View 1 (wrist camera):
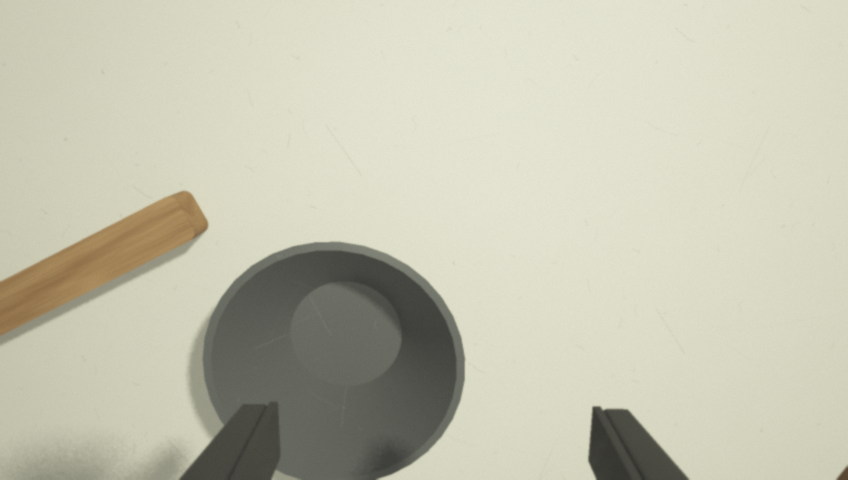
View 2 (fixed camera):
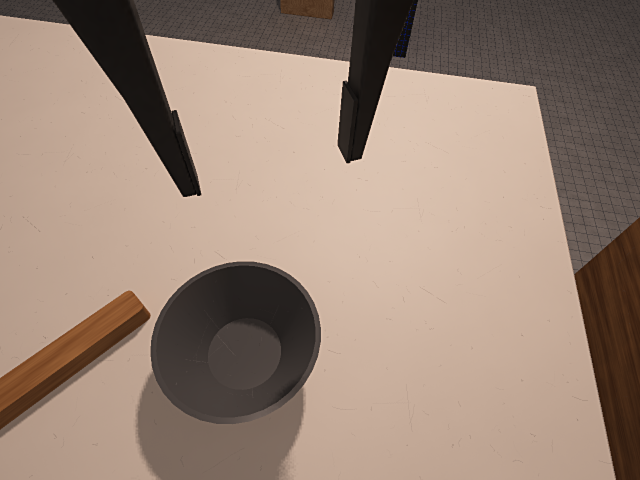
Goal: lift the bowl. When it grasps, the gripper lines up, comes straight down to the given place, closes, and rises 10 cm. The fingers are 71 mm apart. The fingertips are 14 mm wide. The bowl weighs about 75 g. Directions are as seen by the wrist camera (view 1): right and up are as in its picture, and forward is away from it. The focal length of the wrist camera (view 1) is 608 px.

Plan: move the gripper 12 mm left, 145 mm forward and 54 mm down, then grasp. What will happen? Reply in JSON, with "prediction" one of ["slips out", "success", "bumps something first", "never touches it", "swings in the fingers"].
{"prediction": "bumps something first"}

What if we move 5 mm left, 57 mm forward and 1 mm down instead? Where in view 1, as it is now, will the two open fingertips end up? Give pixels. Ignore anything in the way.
[307, 377] and [527, 380]

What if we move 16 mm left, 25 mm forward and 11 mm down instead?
[241, 439] and [503, 442]
